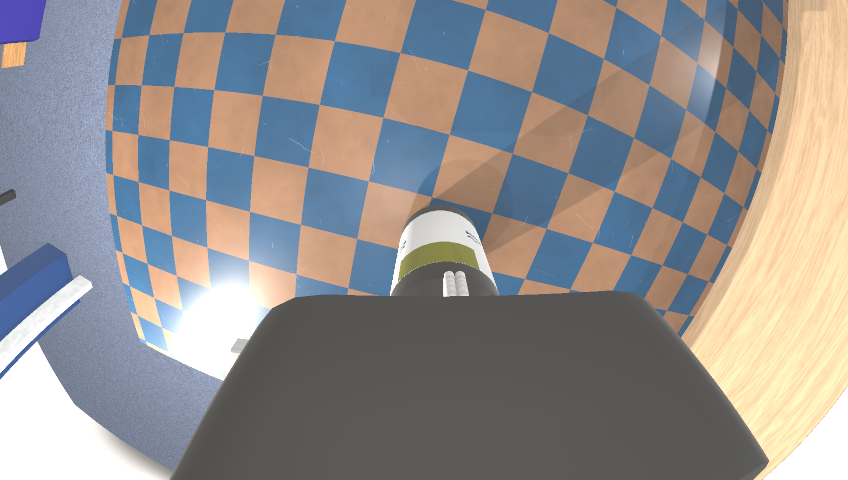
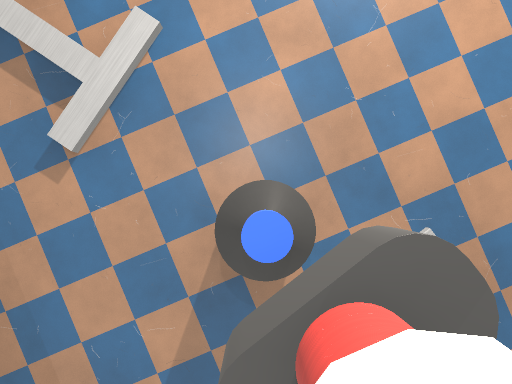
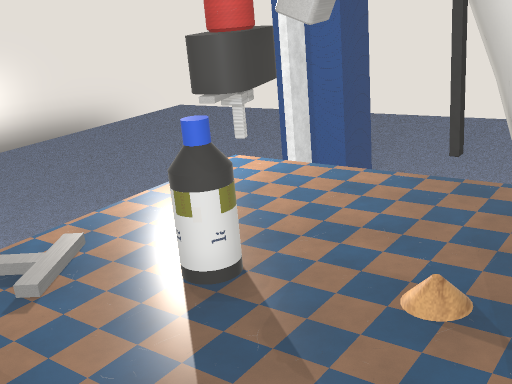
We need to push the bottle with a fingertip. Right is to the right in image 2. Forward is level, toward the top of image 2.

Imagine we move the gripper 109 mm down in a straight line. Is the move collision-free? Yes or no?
No
